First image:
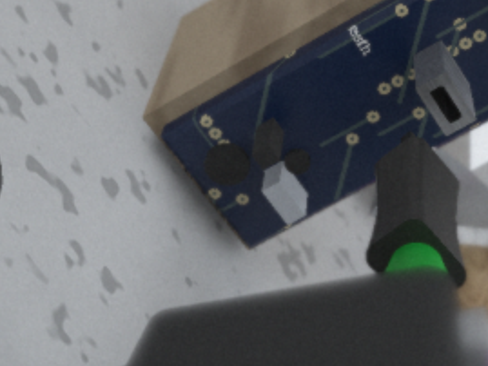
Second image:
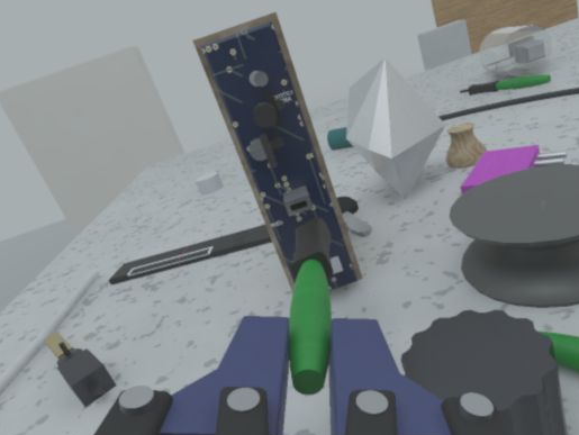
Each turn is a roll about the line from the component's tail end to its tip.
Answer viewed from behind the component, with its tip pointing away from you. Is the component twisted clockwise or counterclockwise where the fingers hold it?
counterclockwise

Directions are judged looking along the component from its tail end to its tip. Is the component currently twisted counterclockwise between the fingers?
yes

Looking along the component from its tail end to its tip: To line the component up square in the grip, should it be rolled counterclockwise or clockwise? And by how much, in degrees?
28 deg clockwise

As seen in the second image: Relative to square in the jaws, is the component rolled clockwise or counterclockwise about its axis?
counterclockwise
